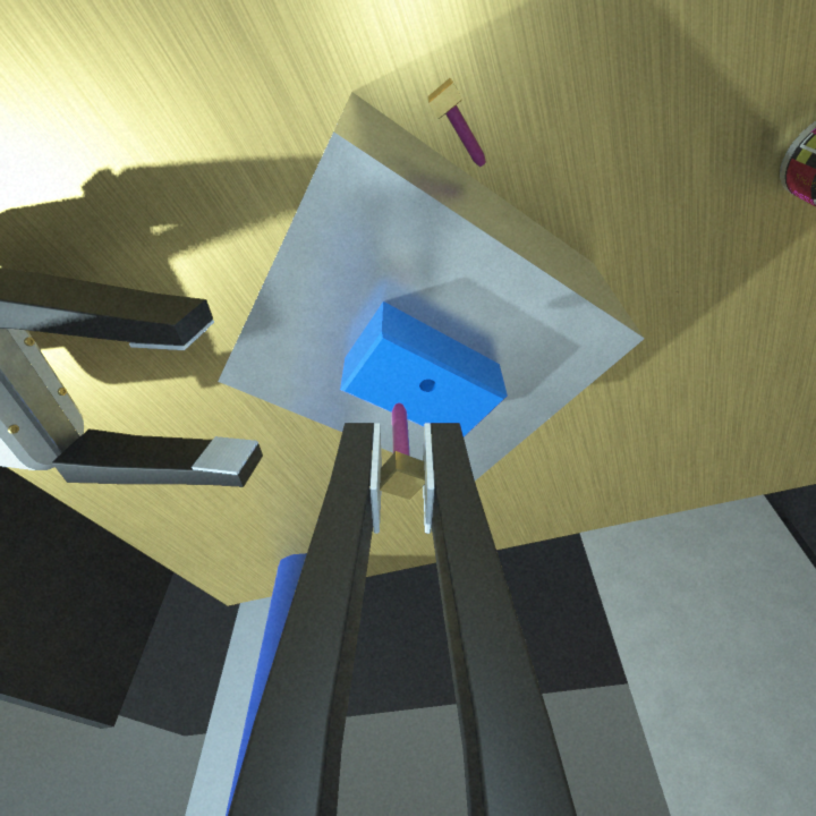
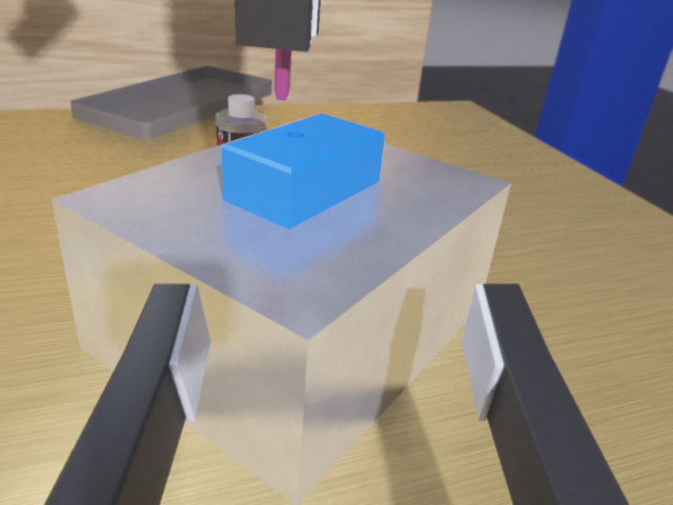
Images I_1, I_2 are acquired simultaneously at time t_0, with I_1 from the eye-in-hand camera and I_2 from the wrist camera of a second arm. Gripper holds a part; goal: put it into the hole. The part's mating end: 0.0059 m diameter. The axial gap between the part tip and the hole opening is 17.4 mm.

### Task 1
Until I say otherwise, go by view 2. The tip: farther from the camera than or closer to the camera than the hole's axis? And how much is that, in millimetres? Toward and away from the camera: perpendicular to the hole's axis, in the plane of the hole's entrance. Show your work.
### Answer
View 2: tip at x=281, y=99, hole at x=295, y=134
View 1: tip at x=398, y=406, hole at x=427, y=385
Let g be the gap along the axis, d the offset away from view 2's camera, and s the offset to the right in view 2
s ≈ -6.0 mm
In view 2 it looks 12.7 mm out along the axis: 0.94 g + 0.33 d = 12.7
In view 1 it looks -11.6 mm across the axis (right is positive): 1.0 d + 0.05 s = -11.6
Solving: g = 17.5 mm, d = -11.3 mm
Final answer: Closer, 11.3 mm

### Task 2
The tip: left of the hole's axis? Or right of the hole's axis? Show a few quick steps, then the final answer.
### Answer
Tip at x=281, y=99, hole at x=295, y=134
Gap along the axis ≈ 17.4 mm
Pushed straight in, it lands at x=280, y=143
Its miss has a component of 15.2 px left
Scale that way ≈ 2.51 px/mm
Offset = 15.2 / 2.51 = 6.1 mm
Final answer: Left
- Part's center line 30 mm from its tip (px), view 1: x=402, y=468
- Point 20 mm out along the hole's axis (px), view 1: x=430, y=419
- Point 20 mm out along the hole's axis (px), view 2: x=297, y=85
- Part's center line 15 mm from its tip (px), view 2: x=283, y=57
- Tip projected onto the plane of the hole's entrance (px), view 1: x=399, y=377

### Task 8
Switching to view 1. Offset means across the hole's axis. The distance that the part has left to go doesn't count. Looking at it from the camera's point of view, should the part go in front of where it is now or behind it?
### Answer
behind

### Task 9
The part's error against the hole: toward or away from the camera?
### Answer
Toward
